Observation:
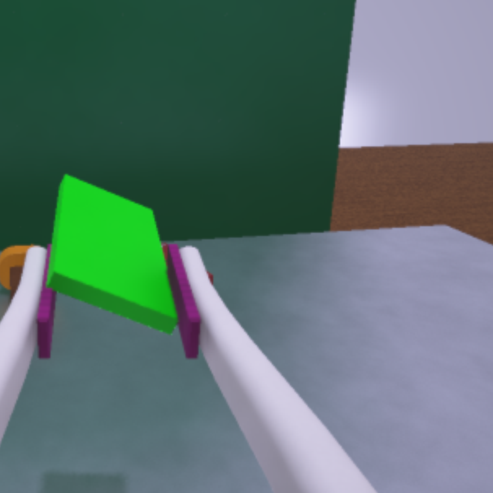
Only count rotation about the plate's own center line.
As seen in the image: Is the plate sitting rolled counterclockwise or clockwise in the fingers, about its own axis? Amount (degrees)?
clockwise, 24 deg
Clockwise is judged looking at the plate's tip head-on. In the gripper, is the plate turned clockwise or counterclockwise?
counterclockwise
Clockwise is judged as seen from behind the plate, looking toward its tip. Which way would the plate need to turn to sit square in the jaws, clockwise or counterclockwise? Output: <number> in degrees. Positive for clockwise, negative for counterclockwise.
-24
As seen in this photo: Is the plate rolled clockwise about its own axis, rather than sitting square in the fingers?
yes
